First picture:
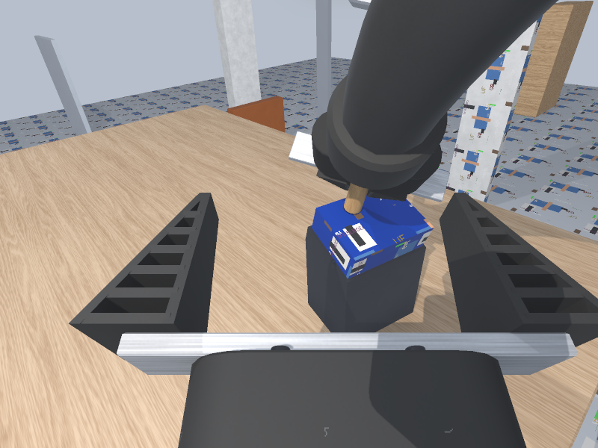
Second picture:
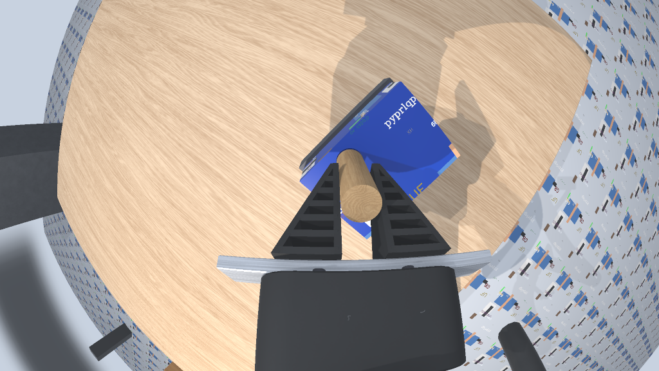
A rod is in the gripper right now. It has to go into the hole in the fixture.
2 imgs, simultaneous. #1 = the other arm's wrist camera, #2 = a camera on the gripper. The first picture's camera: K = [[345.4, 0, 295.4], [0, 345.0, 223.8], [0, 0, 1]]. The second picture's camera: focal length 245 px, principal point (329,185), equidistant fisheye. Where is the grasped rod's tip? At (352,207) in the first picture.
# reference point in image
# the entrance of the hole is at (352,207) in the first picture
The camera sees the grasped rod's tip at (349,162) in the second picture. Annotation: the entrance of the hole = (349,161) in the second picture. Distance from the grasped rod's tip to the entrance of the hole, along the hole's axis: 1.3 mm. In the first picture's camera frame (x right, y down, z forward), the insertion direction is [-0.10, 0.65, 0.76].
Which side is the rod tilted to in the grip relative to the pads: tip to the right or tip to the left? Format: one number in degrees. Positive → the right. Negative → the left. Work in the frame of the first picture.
0
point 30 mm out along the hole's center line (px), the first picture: (359,185)
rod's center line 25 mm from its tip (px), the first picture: (358,188)
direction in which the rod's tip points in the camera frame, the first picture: [-0.10, 0.65, 0.76]
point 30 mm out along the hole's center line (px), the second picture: (354,177)
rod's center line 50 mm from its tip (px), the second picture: (358,193)
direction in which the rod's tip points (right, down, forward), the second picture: [0.00, -0.37, 0.93]
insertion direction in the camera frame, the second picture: [0.00, -0.37, 0.93]
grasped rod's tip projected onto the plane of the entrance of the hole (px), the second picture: (349,161)
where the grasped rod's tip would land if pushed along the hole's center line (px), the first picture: (352,208)
